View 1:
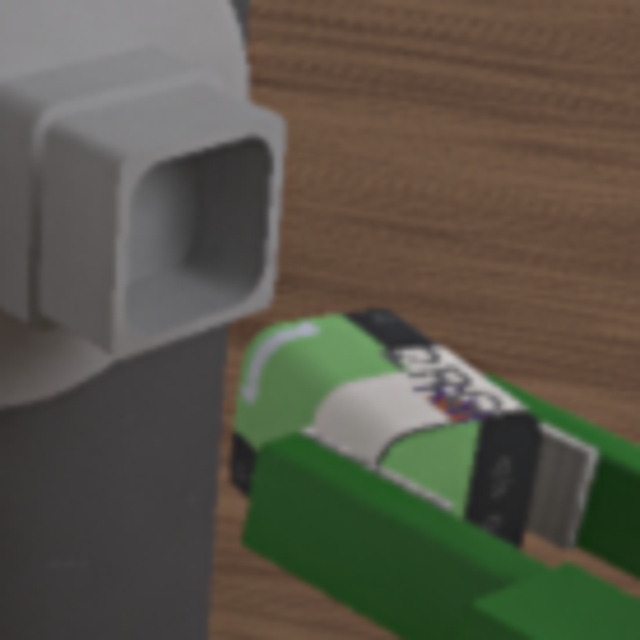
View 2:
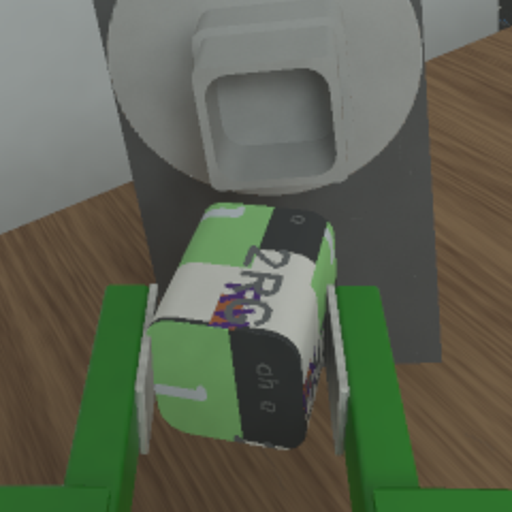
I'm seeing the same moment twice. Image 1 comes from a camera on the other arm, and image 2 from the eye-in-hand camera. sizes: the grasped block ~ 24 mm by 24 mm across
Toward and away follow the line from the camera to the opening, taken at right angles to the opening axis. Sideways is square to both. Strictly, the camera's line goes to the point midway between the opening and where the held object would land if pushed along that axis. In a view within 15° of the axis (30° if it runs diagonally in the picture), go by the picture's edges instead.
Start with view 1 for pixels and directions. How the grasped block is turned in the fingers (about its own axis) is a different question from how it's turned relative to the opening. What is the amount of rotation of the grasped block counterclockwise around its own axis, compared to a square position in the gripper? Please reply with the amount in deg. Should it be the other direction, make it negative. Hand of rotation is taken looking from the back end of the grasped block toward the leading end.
+5.7
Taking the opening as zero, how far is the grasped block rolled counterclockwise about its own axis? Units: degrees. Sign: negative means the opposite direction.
-2.9
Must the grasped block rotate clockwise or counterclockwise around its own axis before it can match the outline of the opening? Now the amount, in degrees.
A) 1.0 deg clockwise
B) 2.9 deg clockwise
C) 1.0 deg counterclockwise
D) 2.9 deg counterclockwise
D
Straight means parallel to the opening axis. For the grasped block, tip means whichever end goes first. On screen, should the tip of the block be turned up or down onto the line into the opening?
down
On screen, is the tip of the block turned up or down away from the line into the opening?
up
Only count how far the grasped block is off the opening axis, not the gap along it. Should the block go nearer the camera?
Yes
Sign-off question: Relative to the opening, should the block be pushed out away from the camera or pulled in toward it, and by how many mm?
In toward the camera, 7.3 mm
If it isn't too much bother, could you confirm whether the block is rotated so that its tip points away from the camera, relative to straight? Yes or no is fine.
Yes
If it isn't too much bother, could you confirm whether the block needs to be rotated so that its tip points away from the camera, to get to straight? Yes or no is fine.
No
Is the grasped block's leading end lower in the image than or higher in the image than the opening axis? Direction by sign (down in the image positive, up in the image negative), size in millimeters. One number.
+11.9
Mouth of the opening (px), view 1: (200, 235)
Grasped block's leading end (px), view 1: (315, 400)
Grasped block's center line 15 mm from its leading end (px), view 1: (383, 456)
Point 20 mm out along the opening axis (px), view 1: (307, 289)
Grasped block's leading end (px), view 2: (270, 259)
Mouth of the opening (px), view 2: (271, 126)
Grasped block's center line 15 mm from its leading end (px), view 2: (249, 319)
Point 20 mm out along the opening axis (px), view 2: (266, 183)
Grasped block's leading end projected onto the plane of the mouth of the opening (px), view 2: (275, 185)
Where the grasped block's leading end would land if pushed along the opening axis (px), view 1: (190, 332)
